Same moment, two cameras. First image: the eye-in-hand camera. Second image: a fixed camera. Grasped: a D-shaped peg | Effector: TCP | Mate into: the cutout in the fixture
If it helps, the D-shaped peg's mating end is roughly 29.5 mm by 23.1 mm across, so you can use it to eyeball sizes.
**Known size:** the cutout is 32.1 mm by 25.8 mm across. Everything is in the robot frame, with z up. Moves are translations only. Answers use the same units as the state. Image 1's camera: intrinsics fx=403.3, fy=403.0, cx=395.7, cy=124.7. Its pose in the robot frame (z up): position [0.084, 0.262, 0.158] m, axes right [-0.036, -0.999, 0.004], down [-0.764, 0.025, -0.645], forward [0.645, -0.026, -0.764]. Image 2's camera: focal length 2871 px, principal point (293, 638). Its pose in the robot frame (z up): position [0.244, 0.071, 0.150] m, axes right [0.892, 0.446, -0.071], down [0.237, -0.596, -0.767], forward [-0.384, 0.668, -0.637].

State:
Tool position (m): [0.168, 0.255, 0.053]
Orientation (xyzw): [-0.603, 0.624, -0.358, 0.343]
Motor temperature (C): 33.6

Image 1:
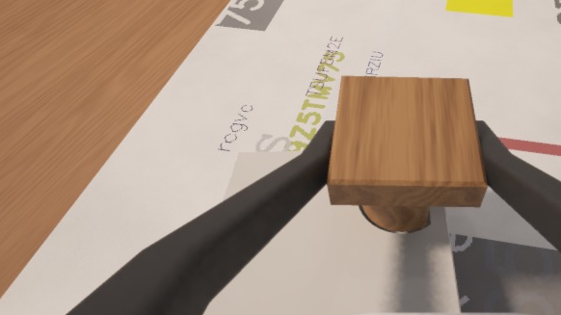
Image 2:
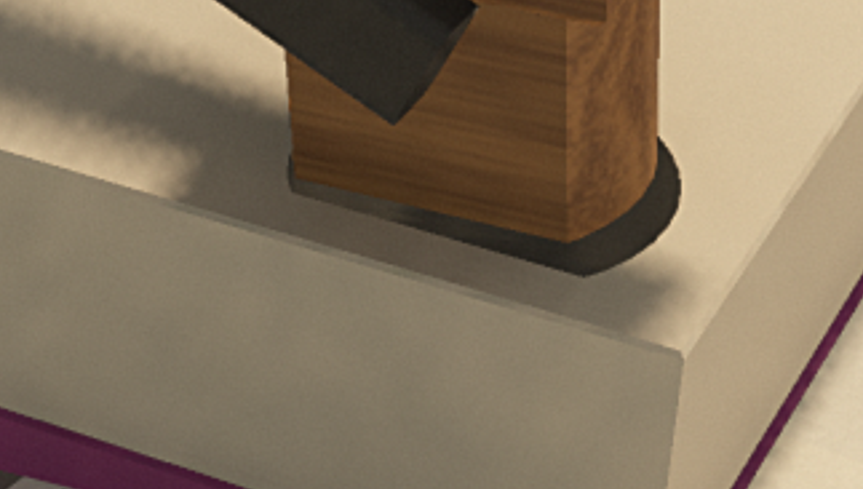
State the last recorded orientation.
[-0.603, 0.624, -0.358, 0.343]

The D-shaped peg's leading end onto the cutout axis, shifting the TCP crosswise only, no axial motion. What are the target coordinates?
[0.169, 0.255, 0.053]
